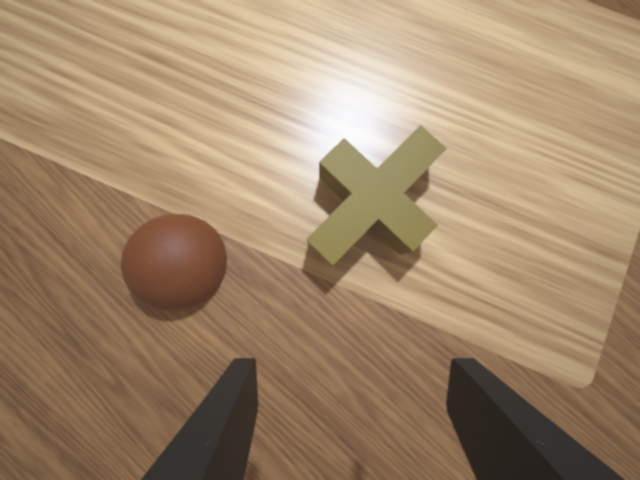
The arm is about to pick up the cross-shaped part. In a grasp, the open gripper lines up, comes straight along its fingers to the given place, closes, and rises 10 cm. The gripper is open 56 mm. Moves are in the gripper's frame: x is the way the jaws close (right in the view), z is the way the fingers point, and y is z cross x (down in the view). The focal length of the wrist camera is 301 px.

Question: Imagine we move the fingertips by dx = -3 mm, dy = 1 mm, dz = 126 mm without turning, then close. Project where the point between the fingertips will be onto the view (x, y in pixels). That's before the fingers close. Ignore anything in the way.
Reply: [328, 259]

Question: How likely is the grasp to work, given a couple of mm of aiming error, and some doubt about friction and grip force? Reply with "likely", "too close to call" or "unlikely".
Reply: unlikely
